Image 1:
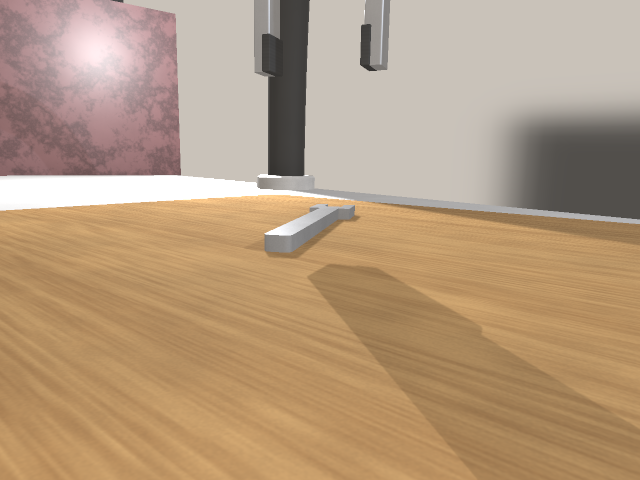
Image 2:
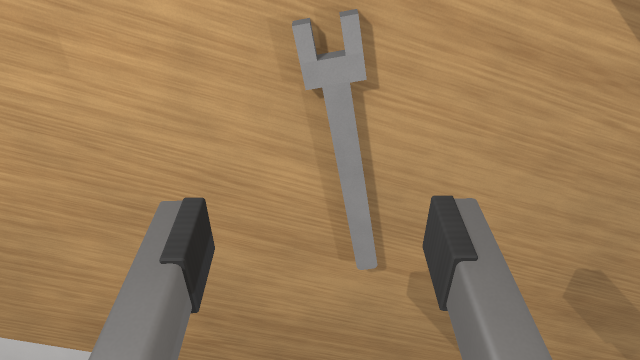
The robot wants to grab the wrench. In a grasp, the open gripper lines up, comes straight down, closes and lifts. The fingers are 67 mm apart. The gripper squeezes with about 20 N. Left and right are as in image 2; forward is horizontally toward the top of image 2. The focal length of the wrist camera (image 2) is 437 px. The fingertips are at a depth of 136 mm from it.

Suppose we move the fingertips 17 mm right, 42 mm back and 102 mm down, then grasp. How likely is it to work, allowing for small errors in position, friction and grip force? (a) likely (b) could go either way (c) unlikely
a

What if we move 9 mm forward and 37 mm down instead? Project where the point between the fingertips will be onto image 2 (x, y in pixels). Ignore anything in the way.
(318, 137)

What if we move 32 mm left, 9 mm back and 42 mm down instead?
(238, 171)
